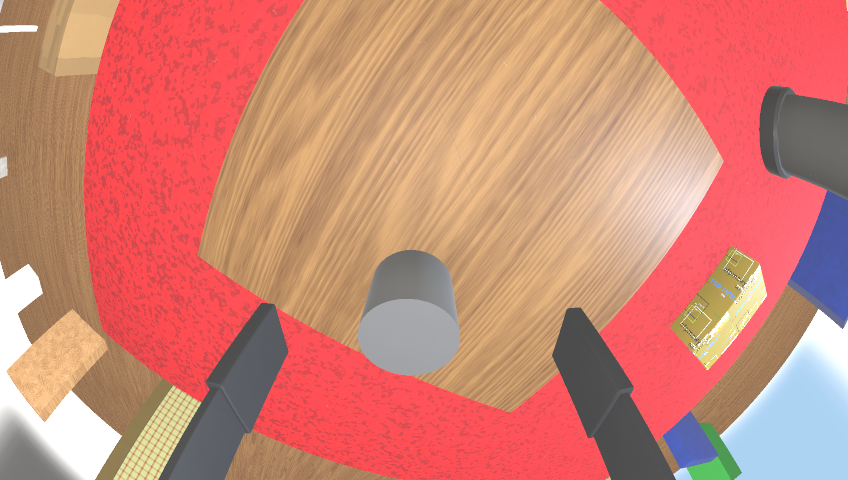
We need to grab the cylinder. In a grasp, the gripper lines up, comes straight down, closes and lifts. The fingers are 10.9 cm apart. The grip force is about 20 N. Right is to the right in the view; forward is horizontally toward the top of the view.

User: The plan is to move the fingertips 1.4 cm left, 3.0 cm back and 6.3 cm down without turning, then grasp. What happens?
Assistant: It's held firmly, and lifts cleanly.

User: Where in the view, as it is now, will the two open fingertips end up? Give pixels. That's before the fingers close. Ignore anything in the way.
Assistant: [311, 302] and [489, 307]
